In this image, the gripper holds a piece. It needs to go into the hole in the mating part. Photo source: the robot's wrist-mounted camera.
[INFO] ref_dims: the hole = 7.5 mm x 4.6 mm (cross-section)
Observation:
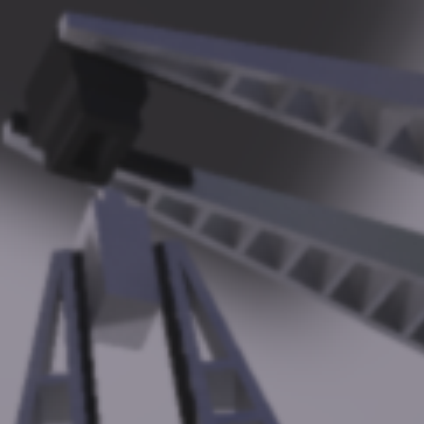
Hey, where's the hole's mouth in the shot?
(94, 151)
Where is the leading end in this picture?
(106, 205)
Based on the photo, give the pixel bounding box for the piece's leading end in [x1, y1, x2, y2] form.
[87, 186, 124, 225]
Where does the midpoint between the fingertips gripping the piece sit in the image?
(117, 256)
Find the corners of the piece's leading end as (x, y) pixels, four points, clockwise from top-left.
(101, 186), (124, 191), (110, 225), (87, 220)
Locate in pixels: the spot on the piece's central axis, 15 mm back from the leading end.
(116, 271)
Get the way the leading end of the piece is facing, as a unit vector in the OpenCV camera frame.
[-0.03, -0.58, 0.81]
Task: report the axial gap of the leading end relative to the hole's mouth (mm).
8.2
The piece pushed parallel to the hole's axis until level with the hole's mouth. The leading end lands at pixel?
(100, 170)
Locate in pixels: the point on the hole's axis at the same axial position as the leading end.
(99, 187)
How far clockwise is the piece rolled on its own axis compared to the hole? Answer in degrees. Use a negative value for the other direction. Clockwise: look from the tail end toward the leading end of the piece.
-8.0
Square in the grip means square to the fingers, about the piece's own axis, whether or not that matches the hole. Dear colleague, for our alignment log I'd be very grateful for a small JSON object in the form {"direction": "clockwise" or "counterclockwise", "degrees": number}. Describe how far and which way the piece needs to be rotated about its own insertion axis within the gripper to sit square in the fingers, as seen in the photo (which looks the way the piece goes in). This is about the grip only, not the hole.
{"direction": "counterclockwise", "degrees": 21.2}
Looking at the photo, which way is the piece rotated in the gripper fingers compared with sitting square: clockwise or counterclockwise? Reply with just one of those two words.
clockwise
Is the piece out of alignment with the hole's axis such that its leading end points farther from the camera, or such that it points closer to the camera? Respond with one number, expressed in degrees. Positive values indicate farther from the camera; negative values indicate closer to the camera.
+4.3
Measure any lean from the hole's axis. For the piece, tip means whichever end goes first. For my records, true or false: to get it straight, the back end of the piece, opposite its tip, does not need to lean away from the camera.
False
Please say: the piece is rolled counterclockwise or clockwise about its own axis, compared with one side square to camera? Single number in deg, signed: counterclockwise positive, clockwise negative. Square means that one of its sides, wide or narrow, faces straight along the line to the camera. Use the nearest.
-24.7
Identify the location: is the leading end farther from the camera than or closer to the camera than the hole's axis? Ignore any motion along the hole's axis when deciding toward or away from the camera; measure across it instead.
farther
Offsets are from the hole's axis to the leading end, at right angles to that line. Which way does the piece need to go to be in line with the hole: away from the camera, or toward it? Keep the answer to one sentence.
It needs to go toward the camera.
